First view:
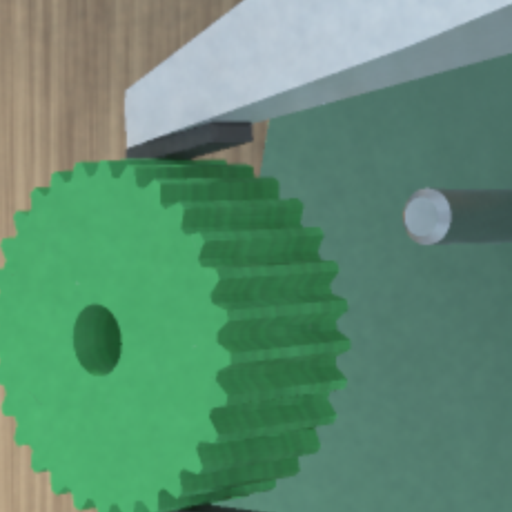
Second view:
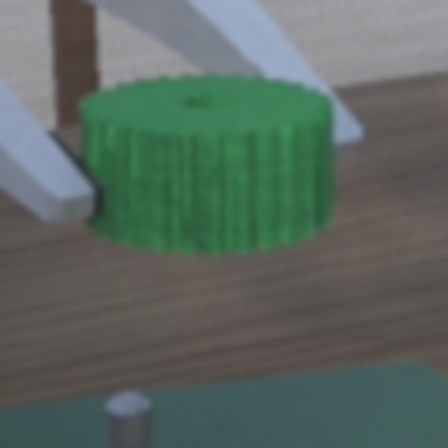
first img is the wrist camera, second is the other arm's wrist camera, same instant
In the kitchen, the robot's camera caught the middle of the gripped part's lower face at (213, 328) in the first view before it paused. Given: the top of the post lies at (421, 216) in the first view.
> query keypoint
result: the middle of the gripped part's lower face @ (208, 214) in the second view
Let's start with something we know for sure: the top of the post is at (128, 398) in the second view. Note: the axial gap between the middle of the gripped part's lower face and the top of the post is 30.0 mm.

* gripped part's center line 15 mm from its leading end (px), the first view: (115, 338)
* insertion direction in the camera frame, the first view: [0.81, -0.03, 0.58]
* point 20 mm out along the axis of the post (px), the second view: (122, 279)
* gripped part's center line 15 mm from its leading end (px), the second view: (206, 119)
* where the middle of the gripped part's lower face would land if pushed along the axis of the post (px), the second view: (214, 395)
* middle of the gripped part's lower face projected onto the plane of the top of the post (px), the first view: (383, 317)
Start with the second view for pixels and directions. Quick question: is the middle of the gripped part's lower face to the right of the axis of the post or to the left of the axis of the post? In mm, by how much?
right, 13.6 mm
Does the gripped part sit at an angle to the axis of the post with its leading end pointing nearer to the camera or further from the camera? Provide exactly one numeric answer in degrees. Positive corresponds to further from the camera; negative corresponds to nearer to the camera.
-1
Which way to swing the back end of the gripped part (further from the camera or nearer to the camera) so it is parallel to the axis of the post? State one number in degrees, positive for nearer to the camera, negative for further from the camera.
1
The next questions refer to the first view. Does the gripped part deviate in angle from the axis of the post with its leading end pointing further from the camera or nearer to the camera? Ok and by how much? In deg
0°
